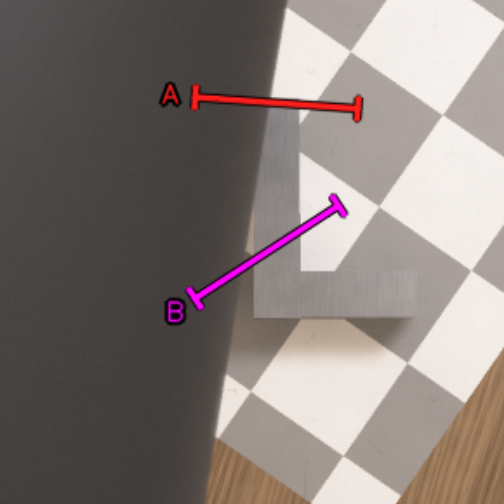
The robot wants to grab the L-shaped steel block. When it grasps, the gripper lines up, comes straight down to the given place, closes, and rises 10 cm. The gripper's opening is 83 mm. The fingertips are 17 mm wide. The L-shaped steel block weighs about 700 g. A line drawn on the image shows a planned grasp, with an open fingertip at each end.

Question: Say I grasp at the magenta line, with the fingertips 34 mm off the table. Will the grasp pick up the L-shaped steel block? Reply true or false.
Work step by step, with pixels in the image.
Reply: Open fingertips: (195, 298) and (338, 205)
Way in: clear.
Between the pads: nothing. They close 11 mm short of it.
Answer: false
